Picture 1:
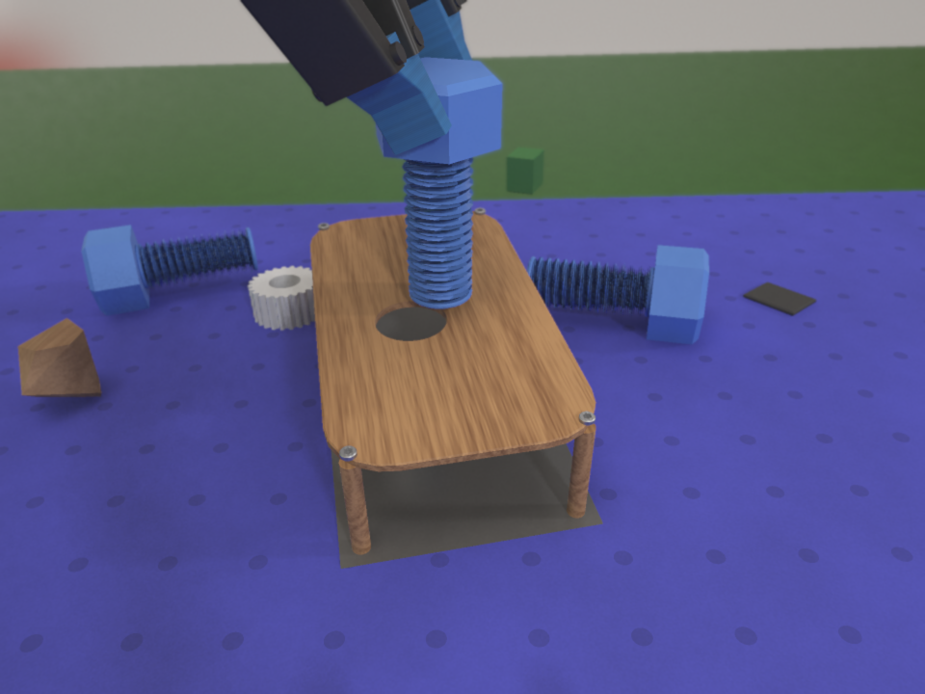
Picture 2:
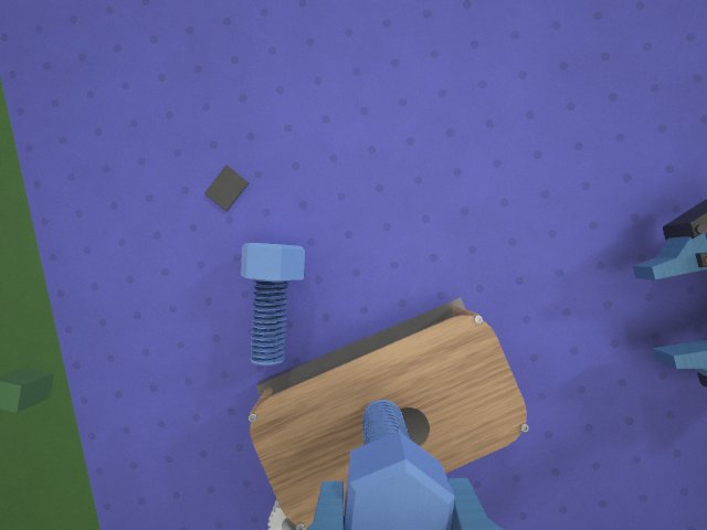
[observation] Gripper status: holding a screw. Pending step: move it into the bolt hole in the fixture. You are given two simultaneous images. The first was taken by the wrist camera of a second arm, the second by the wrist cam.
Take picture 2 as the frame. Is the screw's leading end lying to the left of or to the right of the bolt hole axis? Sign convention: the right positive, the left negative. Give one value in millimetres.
-10.4
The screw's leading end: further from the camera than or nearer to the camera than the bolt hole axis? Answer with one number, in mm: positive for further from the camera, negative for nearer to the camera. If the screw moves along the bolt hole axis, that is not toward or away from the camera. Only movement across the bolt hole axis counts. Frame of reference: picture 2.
-9.7
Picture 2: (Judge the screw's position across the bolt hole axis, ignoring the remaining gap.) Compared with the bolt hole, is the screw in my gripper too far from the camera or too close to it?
It's too close to the camera.
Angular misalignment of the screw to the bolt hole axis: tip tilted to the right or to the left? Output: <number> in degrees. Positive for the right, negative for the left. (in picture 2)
2
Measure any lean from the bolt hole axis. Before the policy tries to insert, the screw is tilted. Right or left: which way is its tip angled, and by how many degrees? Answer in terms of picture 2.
Right, 2 degrees
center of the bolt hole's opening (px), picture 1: (411, 320)
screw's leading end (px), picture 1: (440, 294)
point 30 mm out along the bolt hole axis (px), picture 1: (405, 228)
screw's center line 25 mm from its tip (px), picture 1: (438, 218)
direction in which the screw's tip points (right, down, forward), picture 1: [0.00, 0.83, 0.55]
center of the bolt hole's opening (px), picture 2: (408, 429)
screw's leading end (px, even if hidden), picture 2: (382, 418)
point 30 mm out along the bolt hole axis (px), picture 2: (421, 465)
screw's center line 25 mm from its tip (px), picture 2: (387, 447)
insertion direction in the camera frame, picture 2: [-0.02, 0.00, 1.00]
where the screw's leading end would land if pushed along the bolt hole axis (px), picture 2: (382, 416)
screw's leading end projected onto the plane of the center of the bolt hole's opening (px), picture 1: (440, 299)
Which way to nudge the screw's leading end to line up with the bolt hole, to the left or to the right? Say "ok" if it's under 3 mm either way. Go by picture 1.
left
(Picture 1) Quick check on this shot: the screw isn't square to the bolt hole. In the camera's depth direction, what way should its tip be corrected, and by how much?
Away from the camera, 2°
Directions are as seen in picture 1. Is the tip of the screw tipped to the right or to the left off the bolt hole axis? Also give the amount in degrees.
0°
